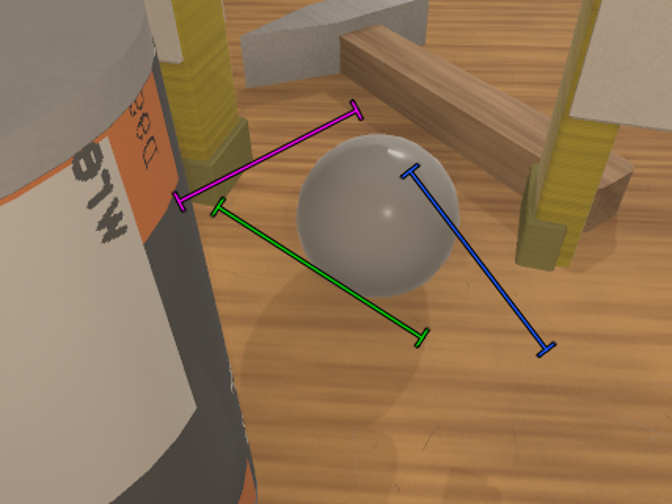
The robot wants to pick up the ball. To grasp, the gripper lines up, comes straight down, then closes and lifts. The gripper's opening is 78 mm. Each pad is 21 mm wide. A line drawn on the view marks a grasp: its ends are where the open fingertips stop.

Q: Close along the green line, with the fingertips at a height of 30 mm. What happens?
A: It slips out as the fingers close.
